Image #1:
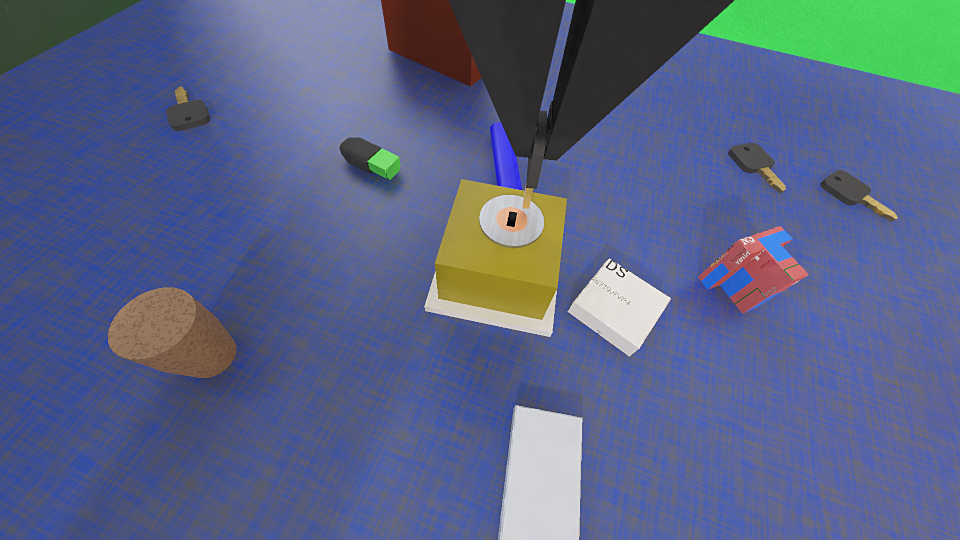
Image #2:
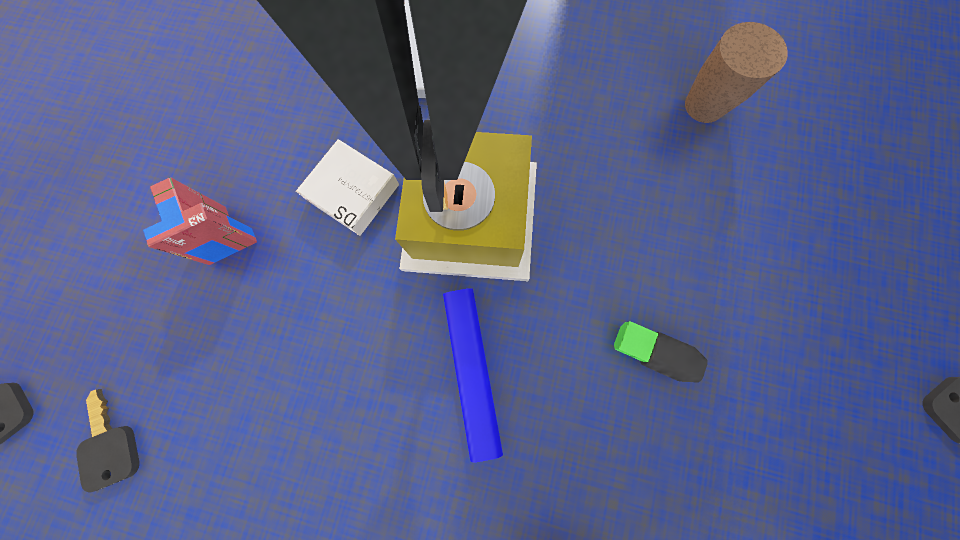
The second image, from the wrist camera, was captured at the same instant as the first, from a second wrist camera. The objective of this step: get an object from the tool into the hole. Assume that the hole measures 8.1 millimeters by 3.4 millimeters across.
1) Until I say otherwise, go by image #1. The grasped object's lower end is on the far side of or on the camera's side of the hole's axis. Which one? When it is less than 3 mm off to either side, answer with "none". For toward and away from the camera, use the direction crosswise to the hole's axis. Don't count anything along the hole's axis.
far side

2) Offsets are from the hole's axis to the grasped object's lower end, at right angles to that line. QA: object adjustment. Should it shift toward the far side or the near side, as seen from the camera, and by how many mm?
Near side, 6 mm

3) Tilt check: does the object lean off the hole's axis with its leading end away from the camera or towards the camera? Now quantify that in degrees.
0.0°

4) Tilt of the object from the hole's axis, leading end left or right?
right

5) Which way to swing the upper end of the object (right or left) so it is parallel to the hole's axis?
right

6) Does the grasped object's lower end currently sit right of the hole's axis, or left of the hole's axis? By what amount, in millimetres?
right, 4 mm

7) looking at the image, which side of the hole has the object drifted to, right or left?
right

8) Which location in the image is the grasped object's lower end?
(525, 206)

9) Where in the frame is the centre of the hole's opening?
(511, 219)

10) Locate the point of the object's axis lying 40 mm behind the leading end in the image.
(540, 126)

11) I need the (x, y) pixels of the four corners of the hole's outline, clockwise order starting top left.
(509, 211), (517, 212), (514, 227), (506, 225)

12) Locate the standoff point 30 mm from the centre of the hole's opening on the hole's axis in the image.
(522, 165)

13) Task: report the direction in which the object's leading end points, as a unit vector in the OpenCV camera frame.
[-0.02, 0.52, 0.85]

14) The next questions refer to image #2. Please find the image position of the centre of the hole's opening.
(458, 194)

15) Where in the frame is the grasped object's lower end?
(444, 206)

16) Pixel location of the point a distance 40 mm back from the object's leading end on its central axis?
(429, 150)

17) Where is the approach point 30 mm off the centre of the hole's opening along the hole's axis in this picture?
(450, 154)

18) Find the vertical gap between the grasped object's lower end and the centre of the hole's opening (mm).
2 mm

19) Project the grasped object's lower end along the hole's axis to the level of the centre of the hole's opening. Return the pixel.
(445, 209)

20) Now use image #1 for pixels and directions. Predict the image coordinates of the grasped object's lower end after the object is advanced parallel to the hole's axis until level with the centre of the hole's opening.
(524, 210)
